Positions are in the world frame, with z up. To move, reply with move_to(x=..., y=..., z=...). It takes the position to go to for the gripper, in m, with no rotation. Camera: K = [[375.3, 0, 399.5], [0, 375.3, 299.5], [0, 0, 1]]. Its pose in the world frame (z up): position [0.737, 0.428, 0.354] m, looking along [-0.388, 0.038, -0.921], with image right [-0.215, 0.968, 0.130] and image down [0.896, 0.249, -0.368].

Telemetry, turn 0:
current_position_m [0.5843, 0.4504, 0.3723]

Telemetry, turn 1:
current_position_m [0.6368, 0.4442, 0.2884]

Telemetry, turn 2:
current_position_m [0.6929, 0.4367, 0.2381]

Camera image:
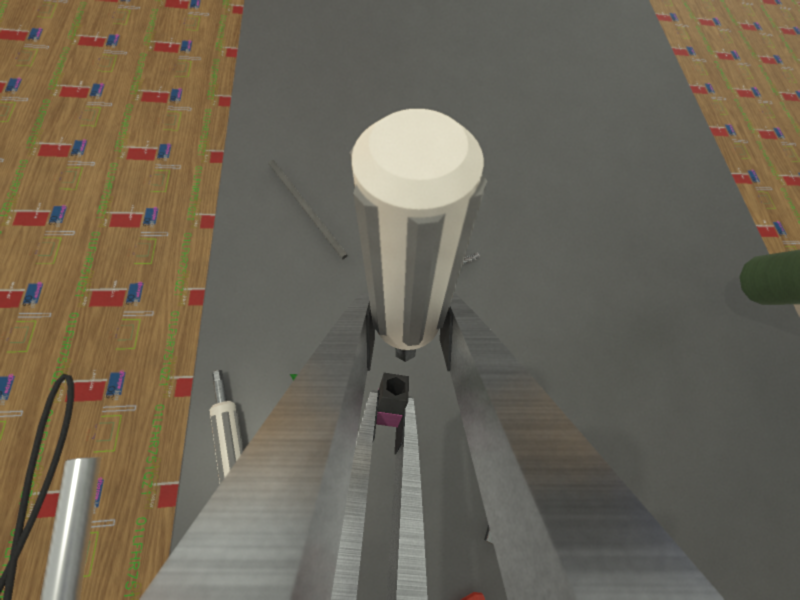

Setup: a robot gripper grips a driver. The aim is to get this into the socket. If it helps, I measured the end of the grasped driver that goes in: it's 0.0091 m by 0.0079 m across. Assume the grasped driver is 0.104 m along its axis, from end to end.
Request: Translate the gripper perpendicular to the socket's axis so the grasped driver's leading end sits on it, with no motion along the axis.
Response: move_to(x=0.6972, y=0.4373, z=0.2400)
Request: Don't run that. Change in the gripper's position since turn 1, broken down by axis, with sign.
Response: [0.0561, -0.0075, -0.0503]
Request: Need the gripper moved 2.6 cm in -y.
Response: move_to(x=0.6929, y=0.4107, z=0.2381)
